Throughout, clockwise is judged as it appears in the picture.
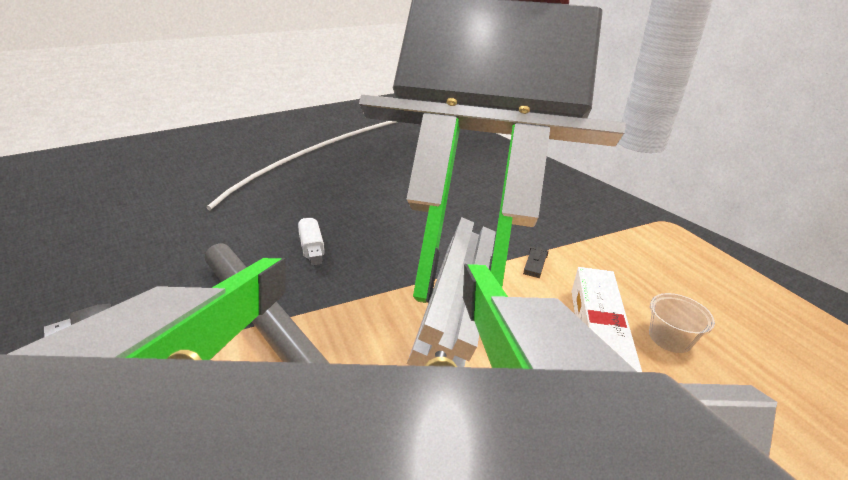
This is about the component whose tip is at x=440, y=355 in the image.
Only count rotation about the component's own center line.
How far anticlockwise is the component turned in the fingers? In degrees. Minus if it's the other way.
-16
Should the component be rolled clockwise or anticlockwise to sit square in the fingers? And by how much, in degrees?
16° anticlockwise
